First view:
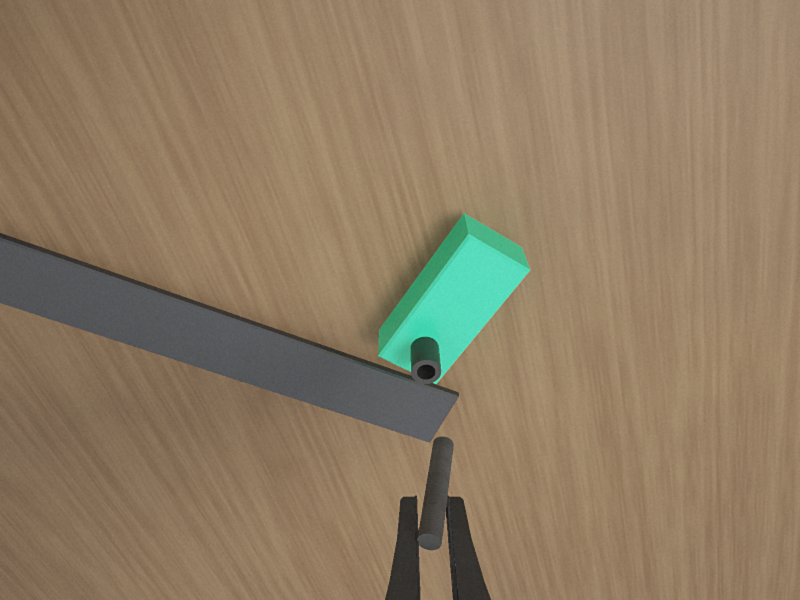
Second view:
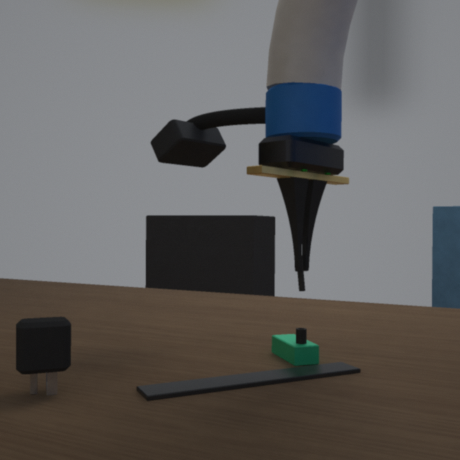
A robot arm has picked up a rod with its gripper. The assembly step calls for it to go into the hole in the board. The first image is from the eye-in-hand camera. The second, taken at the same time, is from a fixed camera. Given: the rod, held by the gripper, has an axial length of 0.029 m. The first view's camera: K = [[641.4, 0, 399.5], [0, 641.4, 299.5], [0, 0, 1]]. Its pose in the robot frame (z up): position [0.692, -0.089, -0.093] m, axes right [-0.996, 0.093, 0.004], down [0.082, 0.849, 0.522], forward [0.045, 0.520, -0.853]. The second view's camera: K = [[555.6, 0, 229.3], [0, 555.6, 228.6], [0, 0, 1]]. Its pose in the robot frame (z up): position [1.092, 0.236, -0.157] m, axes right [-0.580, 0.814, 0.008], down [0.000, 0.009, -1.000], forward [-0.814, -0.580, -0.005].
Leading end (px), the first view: [443, 444]
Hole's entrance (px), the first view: [426, 372]
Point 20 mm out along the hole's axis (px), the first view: [429, 419]
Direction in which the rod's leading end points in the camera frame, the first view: [0.16, -0.51, 0.84]
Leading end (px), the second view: [302, 290]
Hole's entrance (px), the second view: [301, 328]
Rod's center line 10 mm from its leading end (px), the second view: [301, 278]
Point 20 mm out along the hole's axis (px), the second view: [301, 303]
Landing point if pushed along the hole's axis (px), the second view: [301, 328]
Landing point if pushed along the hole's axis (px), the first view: [436, 368]
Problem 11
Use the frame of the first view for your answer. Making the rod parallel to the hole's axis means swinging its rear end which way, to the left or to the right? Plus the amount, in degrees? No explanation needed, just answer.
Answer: Right, 9°
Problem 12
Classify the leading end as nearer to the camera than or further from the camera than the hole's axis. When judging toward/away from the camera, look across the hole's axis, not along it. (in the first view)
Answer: Nearer
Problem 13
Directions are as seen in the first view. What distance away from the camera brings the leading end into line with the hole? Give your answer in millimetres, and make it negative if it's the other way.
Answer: 1
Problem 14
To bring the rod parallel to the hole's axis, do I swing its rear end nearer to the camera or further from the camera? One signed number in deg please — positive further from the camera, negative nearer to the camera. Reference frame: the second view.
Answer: 8
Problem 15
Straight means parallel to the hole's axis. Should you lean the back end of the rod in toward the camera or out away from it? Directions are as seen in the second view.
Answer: away
